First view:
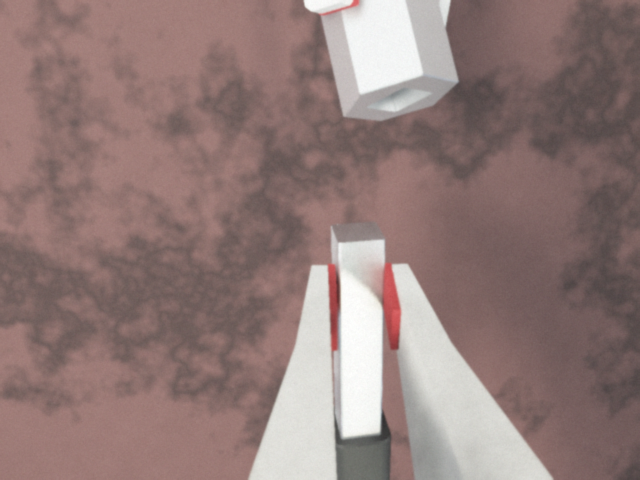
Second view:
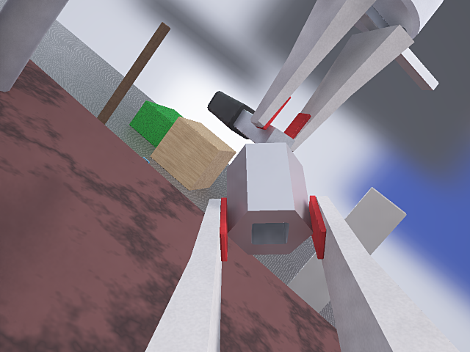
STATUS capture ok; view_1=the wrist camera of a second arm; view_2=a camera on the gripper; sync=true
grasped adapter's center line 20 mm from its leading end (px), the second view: (267, 204)

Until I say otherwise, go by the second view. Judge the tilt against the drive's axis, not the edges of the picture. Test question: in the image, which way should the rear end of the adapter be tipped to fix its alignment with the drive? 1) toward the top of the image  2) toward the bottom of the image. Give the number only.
1

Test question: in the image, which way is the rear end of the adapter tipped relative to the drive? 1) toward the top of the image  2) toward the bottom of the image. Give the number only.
2
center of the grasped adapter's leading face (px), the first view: (399, 100)
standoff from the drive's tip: 32.5 mm
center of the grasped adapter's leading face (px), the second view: (264, 166)
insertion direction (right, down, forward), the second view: [-0.22, -0.28, 0.93]
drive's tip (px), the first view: (357, 231)

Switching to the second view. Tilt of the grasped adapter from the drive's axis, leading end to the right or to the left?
right
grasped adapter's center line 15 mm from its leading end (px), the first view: (387, 47)

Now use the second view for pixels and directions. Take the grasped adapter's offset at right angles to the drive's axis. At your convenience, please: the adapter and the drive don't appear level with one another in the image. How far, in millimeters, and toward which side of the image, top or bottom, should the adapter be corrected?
Toward the top, 1.1 mm

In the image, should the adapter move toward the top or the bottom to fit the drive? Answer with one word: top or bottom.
top
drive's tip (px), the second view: (278, 144)
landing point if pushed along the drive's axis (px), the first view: (396, 214)
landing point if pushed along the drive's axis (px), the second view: (245, 148)

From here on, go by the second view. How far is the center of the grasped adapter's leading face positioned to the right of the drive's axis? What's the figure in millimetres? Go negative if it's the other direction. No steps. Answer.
-16.9

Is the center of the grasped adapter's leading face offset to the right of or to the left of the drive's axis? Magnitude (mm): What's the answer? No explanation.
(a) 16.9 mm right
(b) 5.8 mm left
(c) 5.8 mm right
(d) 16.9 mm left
d
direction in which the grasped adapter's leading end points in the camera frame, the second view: [-0.01, -0.72, 0.69]
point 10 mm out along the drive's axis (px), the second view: (285, 149)
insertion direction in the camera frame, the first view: [0.03, 0.92, 0.40]
